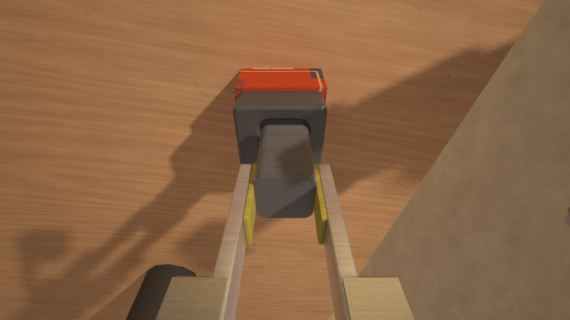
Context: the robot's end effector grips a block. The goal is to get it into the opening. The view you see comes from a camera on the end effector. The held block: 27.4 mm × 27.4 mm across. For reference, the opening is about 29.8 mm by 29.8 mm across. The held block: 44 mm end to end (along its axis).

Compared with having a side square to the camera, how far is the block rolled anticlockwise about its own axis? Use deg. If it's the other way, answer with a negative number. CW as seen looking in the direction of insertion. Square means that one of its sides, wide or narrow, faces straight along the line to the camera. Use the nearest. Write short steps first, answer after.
Across its tip, its midline runs from (262, 144) to (307, 144)
Square to the camera, that would run from (262, 144) to (307, 144)
So it's rolled about 0°
Answer: 0
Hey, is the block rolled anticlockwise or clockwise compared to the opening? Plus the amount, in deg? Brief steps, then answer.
Across its tip, its midline runs from (262, 144) to (307, 144)
Matched to the opening, that would run from (262, 144) to (307, 144)
So it's rolled about 0°
Answer: 0°
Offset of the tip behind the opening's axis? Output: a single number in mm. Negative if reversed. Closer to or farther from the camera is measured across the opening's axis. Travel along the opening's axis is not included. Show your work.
Tip at (285, 144), opening at (283, 142)
Gap along the axis ≈ 9.3 mm
Pushed straight in, it lands at (285, 136)
Its miss has a component of 5.7 px toward the viewer
Scale that way ≈ 1.32 px/mm
Offset = 5.7 / 1.32 = 4.3 mm
Answer: -4.3
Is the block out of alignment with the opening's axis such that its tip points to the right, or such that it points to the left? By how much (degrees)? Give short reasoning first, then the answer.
Tip at (285, 144)
30 mm back along its center line: (285, 178)
If it were straight, that would be at (285, 178)
The difference has a component of 0.0 px to the left
At about 1.99 px/mm, that's 0.0 / 1.99 = 0.0 mm
Its rear end leans asin(0.0 / 30) = 0° that way
Answer: 0°
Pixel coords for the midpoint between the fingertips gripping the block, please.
(285, 175)
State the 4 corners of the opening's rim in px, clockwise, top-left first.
(258, 121), (308, 121), (305, 160), (261, 160)
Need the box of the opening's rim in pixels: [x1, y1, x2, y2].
[258, 121, 308, 160]
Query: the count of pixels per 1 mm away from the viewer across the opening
1.3
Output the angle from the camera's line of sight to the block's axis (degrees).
35°
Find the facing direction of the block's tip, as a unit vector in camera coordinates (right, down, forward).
[0.00, -0.62, 0.79]
